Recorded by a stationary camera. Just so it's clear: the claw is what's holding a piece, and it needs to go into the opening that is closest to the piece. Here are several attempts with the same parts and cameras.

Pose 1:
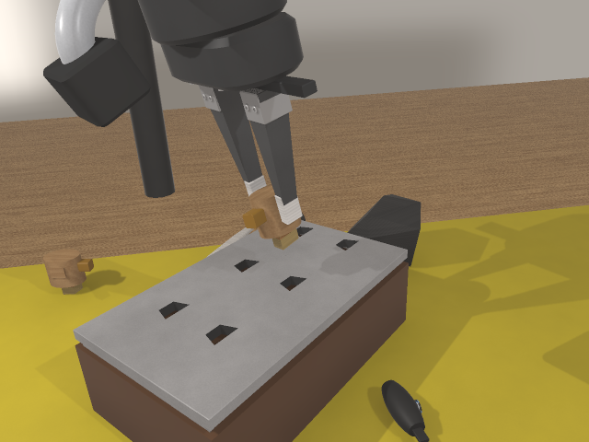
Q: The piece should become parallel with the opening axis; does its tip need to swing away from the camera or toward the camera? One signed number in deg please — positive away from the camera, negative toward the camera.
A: 4
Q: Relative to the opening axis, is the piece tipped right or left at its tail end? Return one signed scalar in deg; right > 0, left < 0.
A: -11

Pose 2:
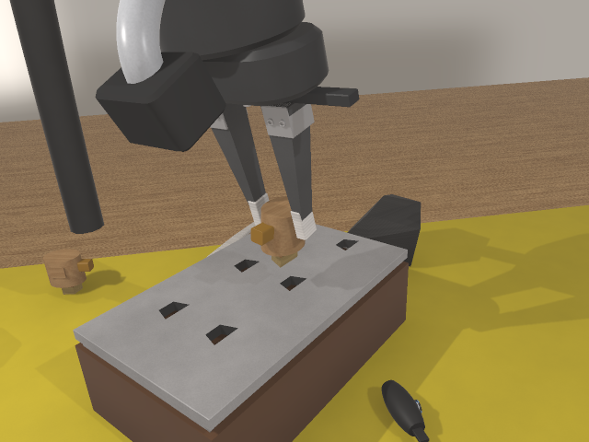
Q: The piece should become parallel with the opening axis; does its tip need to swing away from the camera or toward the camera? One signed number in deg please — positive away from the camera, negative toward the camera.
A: -4
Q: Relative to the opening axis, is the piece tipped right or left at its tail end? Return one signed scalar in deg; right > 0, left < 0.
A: 5
